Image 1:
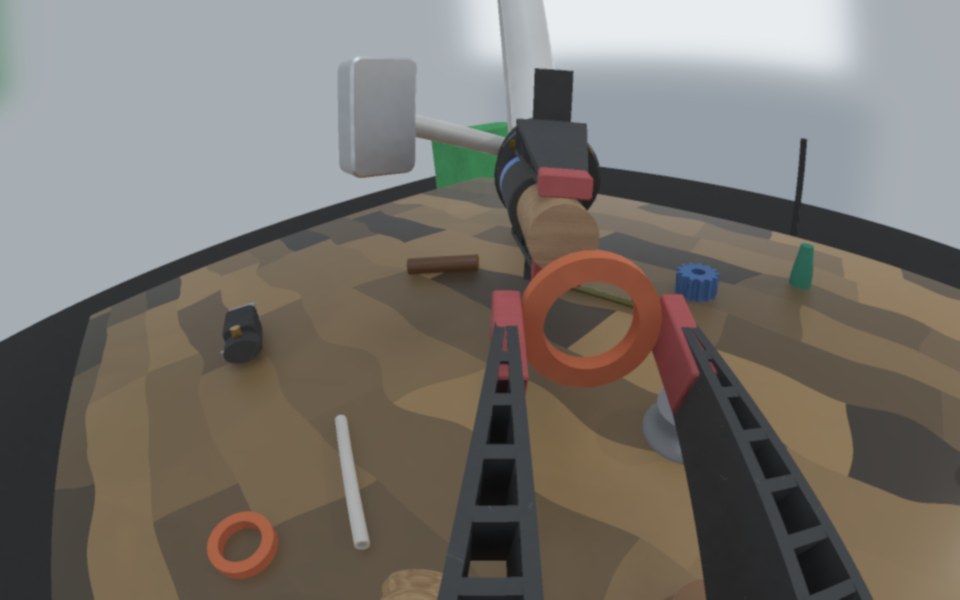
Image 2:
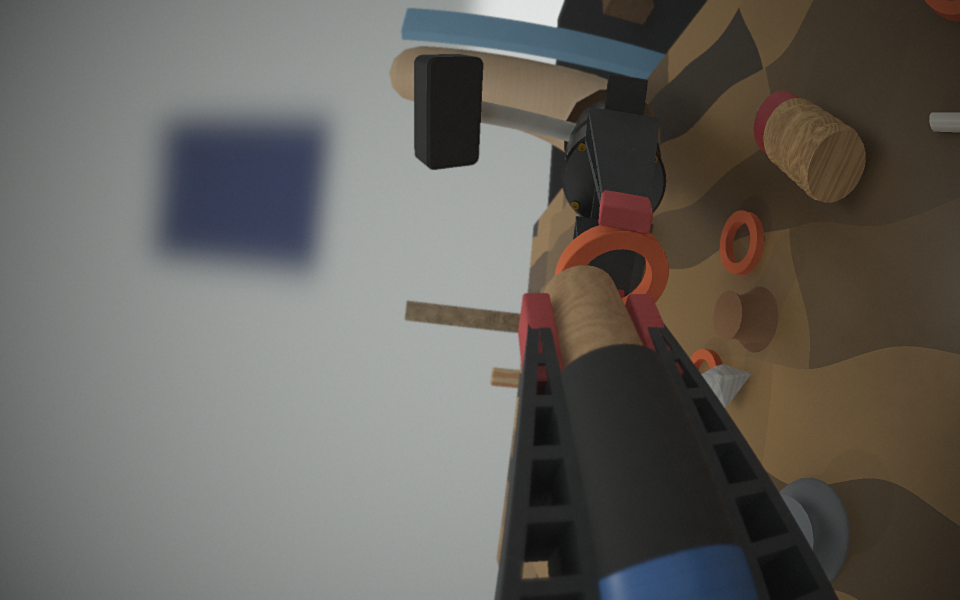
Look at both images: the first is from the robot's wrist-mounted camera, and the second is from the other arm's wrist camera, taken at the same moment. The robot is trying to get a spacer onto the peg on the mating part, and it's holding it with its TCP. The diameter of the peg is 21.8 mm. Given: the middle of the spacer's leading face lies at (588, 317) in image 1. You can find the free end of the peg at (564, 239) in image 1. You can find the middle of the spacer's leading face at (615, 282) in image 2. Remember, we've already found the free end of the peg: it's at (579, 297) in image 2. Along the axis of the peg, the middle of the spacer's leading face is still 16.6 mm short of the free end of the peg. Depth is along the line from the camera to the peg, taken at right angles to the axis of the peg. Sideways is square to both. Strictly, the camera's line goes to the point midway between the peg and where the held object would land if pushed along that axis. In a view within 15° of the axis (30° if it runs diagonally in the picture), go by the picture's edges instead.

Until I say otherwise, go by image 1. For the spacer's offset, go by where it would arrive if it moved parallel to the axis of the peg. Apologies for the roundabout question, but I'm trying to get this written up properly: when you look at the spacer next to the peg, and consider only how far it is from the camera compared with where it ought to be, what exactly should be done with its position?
Move it closer to the camera
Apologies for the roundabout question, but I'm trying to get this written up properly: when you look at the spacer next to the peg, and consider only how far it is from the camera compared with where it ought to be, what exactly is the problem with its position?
It's too far from the camera
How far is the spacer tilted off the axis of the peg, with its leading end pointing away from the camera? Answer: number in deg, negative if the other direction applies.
2
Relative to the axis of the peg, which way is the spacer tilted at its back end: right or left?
Left
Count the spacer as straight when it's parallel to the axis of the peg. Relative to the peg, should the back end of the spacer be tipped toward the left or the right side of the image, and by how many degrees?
Toward the right side, 2 degrees
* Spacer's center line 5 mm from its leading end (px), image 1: (591, 325)
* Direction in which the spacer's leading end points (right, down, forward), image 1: [0.04, -0.42, 0.90]
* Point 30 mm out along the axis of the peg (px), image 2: (561, 247)
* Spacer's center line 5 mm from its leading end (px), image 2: (611, 274)
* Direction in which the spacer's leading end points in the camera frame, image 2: [0.02, 0.61, -0.79]
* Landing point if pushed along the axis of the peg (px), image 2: (629, 312)
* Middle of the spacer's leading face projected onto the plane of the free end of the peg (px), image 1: (576, 292)
